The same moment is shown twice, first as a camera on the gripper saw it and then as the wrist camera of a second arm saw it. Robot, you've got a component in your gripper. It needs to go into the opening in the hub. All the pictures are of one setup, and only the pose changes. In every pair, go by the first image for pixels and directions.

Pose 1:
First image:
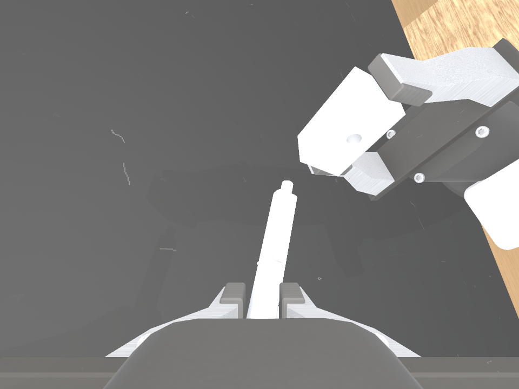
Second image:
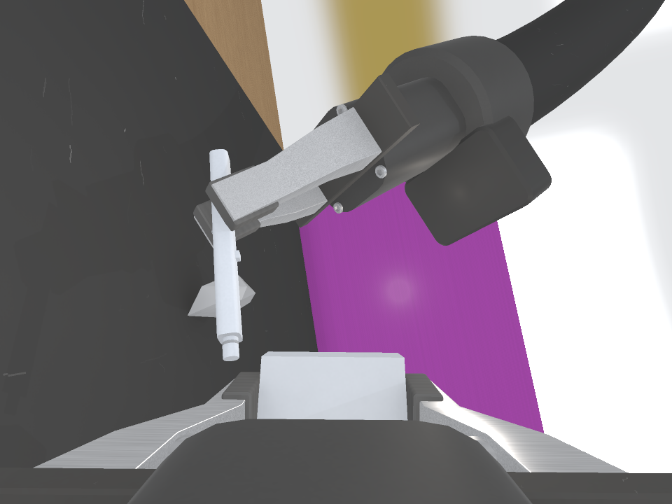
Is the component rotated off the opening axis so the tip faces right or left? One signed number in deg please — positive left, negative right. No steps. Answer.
-13

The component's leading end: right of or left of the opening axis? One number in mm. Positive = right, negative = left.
-26.7

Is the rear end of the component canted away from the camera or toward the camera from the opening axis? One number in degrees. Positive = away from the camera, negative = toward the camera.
3

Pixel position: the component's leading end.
(287, 183)

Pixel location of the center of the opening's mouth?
(354, 139)

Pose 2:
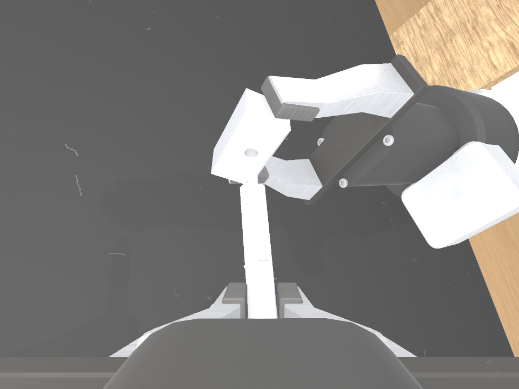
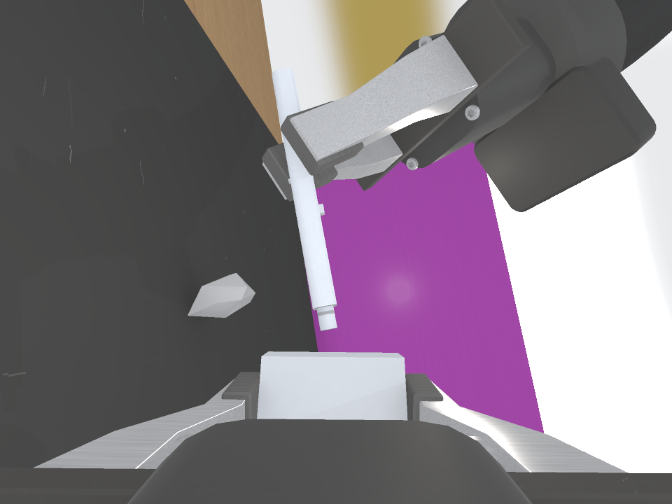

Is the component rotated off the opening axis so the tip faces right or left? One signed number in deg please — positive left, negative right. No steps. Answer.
5

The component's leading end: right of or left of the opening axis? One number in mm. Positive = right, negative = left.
0.2

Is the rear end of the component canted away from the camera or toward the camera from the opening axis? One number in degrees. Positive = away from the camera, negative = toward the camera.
15

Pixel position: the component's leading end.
(251, 172)

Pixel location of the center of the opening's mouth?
(251, 153)

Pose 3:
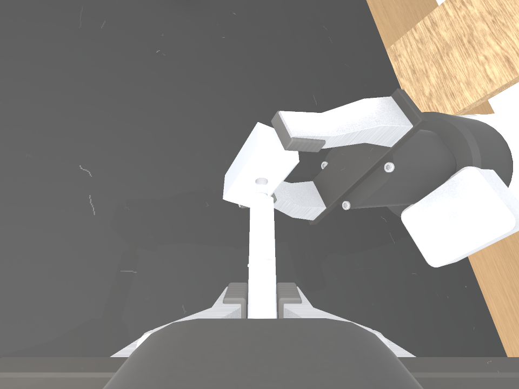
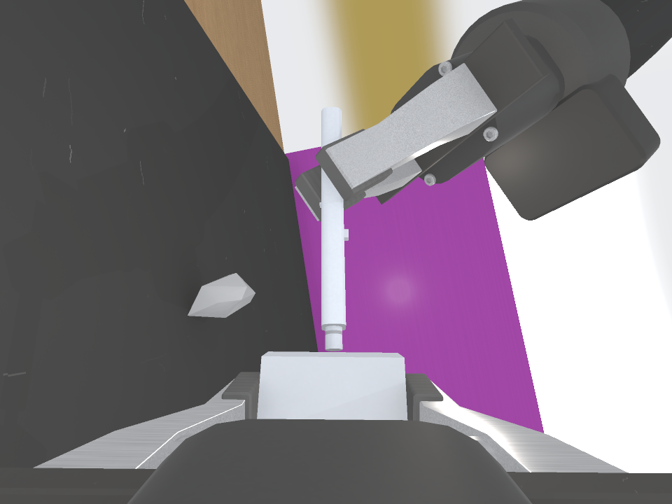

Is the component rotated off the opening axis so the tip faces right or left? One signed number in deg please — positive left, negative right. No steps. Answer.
0

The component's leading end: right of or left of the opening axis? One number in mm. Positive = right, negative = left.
0.1

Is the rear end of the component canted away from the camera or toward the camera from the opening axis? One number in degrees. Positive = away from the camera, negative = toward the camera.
1

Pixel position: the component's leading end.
(261, 187)

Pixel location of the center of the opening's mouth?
(261, 182)

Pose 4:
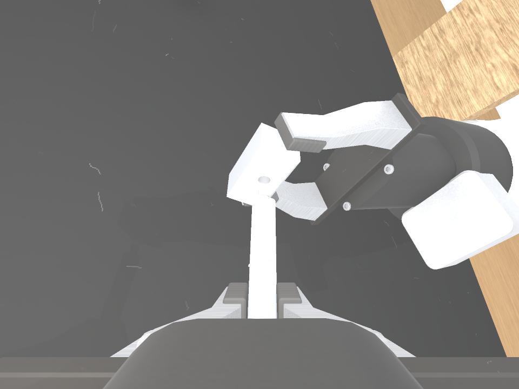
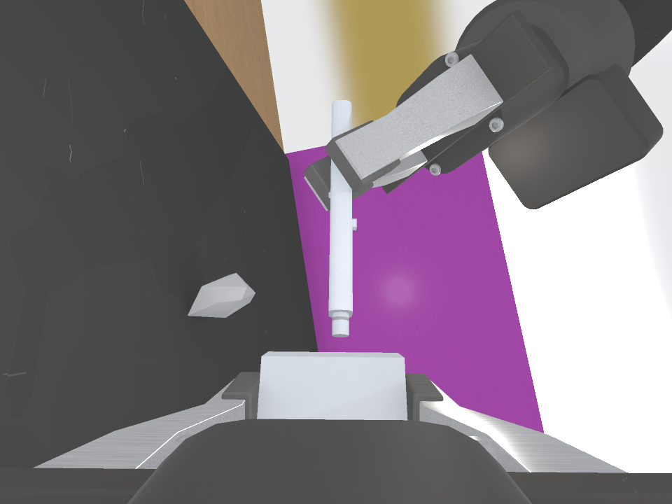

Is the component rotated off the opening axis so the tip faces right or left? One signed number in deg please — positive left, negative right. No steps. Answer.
0

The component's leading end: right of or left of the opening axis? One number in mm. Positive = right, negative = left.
0.0

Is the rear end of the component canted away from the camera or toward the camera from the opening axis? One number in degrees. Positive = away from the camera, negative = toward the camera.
0

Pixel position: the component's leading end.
(263, 190)

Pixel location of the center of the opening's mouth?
(264, 180)
